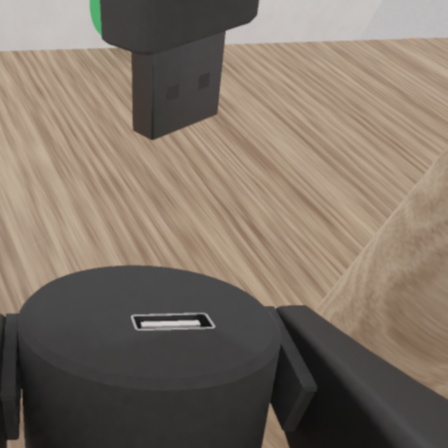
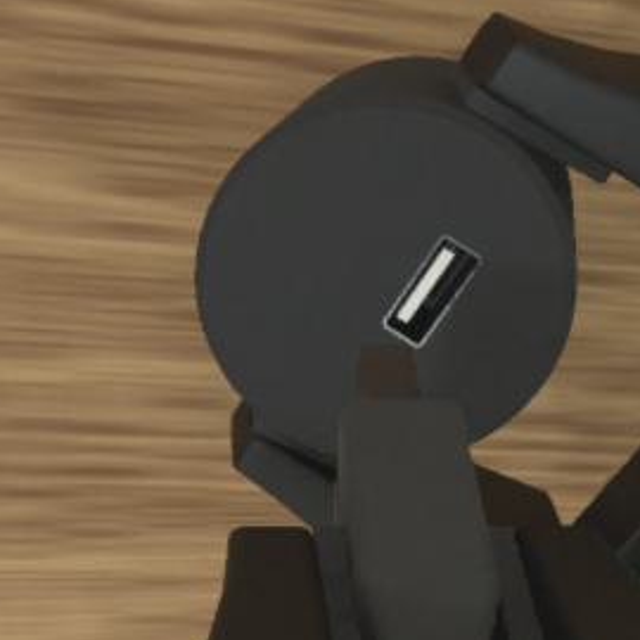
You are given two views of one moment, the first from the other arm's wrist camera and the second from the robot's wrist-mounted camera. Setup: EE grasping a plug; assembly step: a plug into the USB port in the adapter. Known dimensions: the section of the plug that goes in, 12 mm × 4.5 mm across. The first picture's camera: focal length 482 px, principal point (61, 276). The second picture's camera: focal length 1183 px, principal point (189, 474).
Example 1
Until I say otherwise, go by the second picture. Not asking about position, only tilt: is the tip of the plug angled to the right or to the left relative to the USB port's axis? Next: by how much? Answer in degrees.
16° left
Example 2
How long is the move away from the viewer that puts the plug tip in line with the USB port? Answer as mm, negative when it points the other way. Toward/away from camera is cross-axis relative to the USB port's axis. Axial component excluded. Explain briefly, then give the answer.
The second picture: tip at (380, 398), USB port at (431, 292)
The first picture: tip at (175, 123), USB port at (172, 321)
Let g be the gap along the axis, d the offset away from the second picture's camera, and s the offset to the right in the second picture
s ≈ -1.6 mm
In the second picture it looks 10.4 mm out along the axis: 0.3 g + 0.95 d + 0.02 s = 10.4
In the first picture it looks 28.0 mm out along the axis: 0.89 g - 0.24 d - 0.39 s = 28.0
Solving: g = 31.1 mm, d = 1.2 mm
Final answer: -1.2
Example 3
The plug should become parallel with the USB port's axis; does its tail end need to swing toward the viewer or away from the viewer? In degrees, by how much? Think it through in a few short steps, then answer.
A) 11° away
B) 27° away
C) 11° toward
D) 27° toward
Tip at (380, 398)
20 mm back along its center line: (401, 550)
If it were straight, that would be at (346, 494)
The difference has a component of 42.5 px away from the viewer
At about 11.25 px/mm, that's 42.5 / 11.25 = 3.8 mm
Its tail end leans asin(3.8 / 20) = 11° that way, so its tip points toward the viewer
Final answer: C
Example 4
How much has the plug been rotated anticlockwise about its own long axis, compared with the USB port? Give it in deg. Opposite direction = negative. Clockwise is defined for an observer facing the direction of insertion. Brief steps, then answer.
Across its tip, its midline runs from (355, 398) to (404, 398)
Matched to the USB port, that would run from (359, 388) to (400, 407)
So it's rolled about 28° anticlockwise
Final answer: 28
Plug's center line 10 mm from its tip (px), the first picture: (178, 48)
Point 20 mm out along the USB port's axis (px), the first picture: (181, 202)
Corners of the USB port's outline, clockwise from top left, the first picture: (132, 316), (204, 314), (213, 327), (137, 329)
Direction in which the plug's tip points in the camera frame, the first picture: [0.11, 0.75, 0.65]
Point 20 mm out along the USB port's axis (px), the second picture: (412, 352)
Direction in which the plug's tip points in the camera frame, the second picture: [0.04, -0.65, 0.76]
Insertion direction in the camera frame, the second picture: [0.27, -0.43, 0.86]
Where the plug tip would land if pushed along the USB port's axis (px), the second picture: (414, 296)
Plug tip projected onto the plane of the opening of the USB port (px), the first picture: (161, 318)
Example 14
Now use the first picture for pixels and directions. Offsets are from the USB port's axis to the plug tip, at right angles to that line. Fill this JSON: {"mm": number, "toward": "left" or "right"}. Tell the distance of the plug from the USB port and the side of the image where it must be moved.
{"mm": 1.7, "toward": "right"}
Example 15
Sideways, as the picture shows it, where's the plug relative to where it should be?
Too far left
